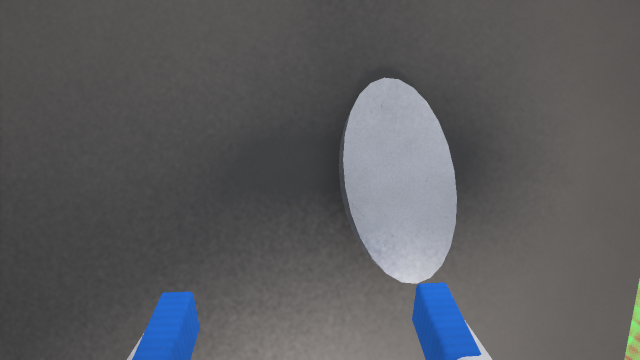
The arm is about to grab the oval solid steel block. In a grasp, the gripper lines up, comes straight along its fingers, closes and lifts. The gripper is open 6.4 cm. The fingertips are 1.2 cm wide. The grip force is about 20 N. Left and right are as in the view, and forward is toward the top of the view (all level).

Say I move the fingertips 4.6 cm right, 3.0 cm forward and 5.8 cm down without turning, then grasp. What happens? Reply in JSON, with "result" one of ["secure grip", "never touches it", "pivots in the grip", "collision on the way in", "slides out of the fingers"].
{"result": "secure grip"}
